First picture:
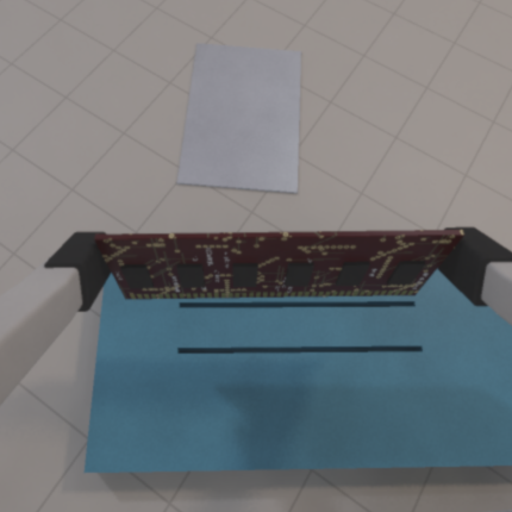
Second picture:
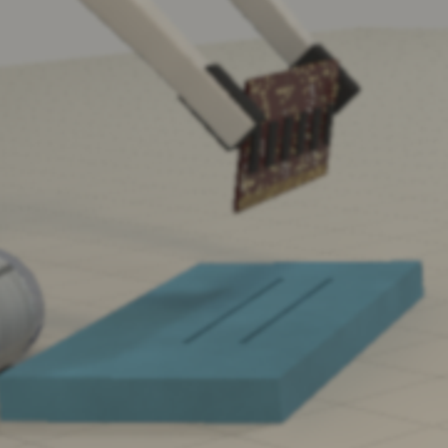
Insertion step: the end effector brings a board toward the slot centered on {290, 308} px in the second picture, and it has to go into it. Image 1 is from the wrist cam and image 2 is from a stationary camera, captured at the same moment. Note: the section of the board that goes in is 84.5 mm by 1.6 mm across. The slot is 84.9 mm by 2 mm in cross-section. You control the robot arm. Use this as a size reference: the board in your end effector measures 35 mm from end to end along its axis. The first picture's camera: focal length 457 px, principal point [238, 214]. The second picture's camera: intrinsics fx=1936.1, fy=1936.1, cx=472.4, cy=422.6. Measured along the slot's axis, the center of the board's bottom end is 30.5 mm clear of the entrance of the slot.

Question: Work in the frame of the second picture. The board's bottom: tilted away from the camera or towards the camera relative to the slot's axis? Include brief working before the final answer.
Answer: If it were straight, the board would be seen about 82° from end-on
It's seen about 80° from end-on
Its rear end leans 82 - 80 = 2° towards the camera, so its bottom points away from the camera
=> away
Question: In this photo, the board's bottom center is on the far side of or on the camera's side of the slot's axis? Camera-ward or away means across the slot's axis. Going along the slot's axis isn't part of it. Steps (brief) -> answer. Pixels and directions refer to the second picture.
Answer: The second picture: bottom at [283, 192], slot at [290, 308]
The first picture: bottom at [270, 295], slot at [298, 304]
Let g be the gap along the axis, d the offset away from the second picture's camera, and s the offset to the right in the second picture
s ≈ 0.5 mm
In the second picture it looks 32.6 mm out along the axis: 0.98 g + 0.2 d = 32.6
In the first picture it looks -2.6 mm out along the axis: 0.26 g - 0.8 d + 0.54 s = -2.6
Solving: g = 30.5 mm, d = 13.5 mm
=> far side
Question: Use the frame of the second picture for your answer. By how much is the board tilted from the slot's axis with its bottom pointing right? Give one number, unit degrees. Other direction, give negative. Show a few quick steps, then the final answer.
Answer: Bottom at [283, 192]
30 mm back along its center line: [294, 86]
If it were straight, that would be at [274, 85]
The difference has a component of 19.0 px right
At about 3.61 px/mm, that's 19.0 / 3.61 = 5.3 mm
Its rear end leans asin(5.3 / 30) = 10° that way, so its bottom points left
=> -10
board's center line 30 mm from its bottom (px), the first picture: [278, 244]
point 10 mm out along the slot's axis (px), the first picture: [302, 298]
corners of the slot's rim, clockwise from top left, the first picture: [183, 302], [410, 301], [411, 306], [183, 308]
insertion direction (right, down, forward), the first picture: [-0.03, 0.39, 0.92]
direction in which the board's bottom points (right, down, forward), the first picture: [0.00, 0.55, 0.84]
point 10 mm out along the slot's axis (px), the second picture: [287, 273]
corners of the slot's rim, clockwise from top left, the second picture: [240, 341], [327, 279], [333, 279], [247, 341]
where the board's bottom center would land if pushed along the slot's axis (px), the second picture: [291, 298]
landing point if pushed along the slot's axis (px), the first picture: [262, 315]
